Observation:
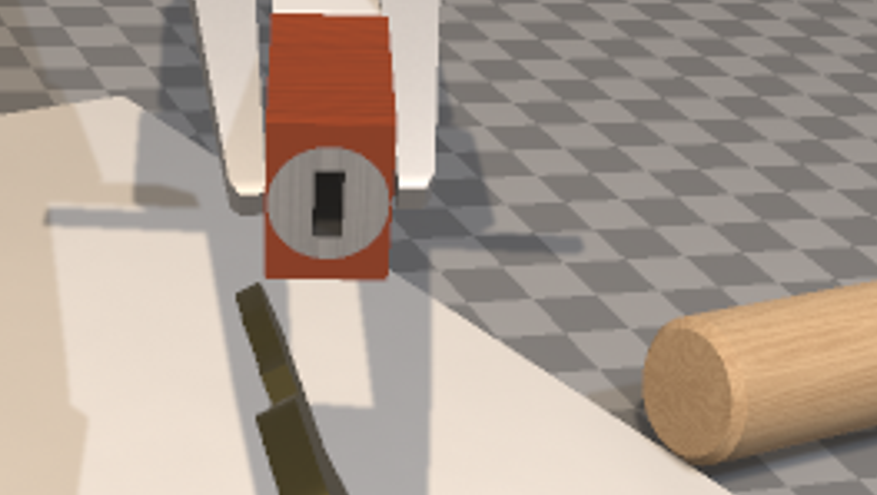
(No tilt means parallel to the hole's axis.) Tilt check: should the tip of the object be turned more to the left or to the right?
right
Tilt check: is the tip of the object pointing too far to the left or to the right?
left
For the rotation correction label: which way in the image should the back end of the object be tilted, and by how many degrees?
Left, 11°
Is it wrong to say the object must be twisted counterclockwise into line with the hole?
Yes
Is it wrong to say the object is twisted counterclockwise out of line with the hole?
No
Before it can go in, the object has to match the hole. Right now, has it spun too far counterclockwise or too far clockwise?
counterclockwise
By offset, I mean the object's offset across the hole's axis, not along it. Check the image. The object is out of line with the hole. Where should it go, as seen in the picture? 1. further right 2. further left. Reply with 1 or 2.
1
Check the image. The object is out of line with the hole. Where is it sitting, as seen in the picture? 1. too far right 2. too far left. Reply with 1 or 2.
2
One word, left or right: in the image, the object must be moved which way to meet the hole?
right
